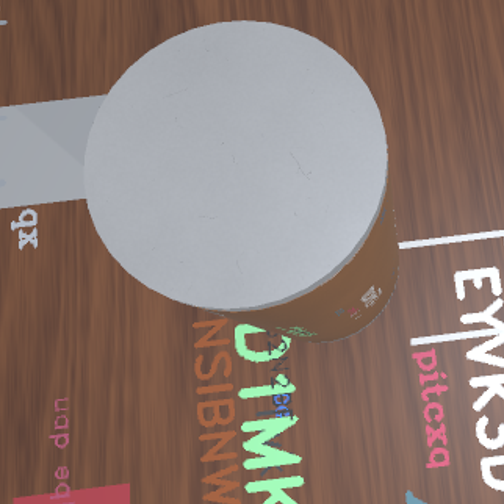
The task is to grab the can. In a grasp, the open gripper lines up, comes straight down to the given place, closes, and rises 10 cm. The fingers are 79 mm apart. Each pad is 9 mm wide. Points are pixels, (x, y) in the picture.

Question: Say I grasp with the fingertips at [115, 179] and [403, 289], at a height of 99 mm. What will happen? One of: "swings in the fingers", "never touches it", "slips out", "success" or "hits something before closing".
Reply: success
